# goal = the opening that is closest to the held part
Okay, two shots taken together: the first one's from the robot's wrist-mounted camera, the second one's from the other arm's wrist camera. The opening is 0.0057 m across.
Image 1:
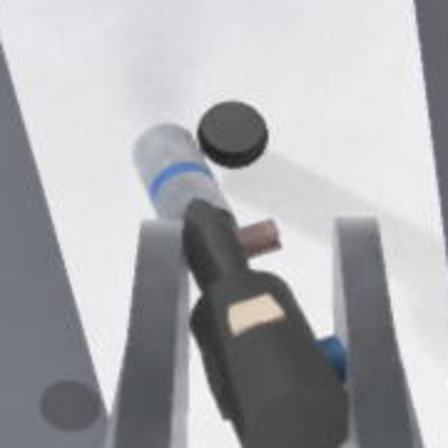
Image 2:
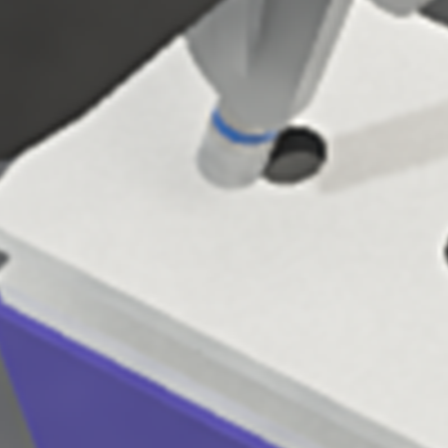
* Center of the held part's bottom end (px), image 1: (163, 150)
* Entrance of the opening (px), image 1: (232, 135)
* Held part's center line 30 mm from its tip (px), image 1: (279, 390)
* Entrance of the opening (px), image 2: (290, 154)
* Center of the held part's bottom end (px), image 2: (228, 165)
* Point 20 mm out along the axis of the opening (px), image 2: (253, 2)
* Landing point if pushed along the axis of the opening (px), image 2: (237, 197)
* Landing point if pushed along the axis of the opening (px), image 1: (166, 132)
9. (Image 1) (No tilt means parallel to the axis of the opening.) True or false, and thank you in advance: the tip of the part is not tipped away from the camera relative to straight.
True
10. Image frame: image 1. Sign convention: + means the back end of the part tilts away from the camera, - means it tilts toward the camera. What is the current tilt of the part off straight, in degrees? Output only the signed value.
+11
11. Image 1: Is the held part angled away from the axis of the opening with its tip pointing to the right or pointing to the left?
Left
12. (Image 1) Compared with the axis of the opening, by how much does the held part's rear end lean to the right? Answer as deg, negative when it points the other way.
19
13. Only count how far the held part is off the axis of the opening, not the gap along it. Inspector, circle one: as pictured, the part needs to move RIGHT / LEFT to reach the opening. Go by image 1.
Right
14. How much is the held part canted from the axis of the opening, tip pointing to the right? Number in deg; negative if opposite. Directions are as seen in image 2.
-22
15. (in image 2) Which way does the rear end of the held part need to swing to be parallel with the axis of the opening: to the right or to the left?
Left
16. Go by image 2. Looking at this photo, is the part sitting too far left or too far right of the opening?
It's sitting too far left.
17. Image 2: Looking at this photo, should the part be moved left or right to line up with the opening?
It should be moved right.
